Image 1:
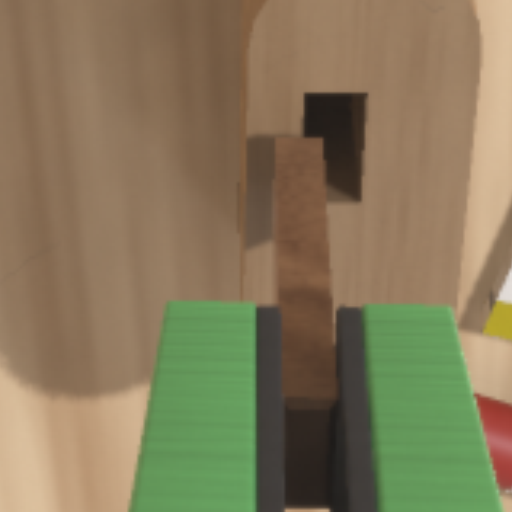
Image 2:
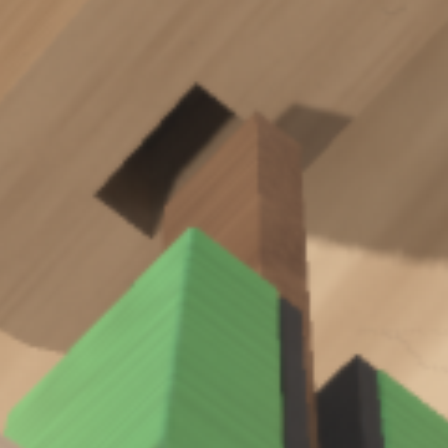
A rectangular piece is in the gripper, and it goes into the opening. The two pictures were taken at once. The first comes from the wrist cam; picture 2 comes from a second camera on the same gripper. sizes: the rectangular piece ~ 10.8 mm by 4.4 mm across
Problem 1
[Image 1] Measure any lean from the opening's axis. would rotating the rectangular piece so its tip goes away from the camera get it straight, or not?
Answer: no

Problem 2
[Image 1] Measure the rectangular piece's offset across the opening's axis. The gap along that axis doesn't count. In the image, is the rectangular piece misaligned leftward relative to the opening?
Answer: Yes

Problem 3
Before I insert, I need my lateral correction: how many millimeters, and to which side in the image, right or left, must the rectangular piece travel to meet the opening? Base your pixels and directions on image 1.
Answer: 3.7 mm, right

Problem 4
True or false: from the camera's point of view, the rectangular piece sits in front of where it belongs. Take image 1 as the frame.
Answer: False

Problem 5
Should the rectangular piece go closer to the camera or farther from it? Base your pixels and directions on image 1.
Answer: Closer

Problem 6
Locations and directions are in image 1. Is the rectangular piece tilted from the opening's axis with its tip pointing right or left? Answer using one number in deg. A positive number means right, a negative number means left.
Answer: +1

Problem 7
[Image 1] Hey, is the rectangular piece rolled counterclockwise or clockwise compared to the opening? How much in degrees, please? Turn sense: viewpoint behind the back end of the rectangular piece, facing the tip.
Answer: 0°
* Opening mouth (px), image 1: (332,149)
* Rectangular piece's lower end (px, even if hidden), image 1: (297,184)
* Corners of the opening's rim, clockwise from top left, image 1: (304,92), (367,92), (360,203), (299,203)
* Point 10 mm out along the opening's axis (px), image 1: (337,206)
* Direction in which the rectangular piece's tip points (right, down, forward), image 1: [0.00, -0.58, 0.81]
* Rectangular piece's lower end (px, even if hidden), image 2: (231,171)
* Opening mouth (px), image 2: (173,162)
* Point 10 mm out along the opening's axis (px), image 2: (175,214)
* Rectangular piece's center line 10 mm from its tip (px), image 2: (231,232)
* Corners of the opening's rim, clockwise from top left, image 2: (196,81), (254,128), (151,240), (93,195)
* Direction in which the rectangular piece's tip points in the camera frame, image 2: [0.00, -0.52, 0.86]
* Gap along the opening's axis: 1.9 mm
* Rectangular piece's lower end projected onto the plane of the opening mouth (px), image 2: (230,162)
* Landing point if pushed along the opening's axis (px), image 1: (296,174)

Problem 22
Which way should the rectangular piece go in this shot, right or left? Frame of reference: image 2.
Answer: It should go left.

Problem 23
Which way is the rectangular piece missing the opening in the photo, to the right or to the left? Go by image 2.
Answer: It's missing it to the right.
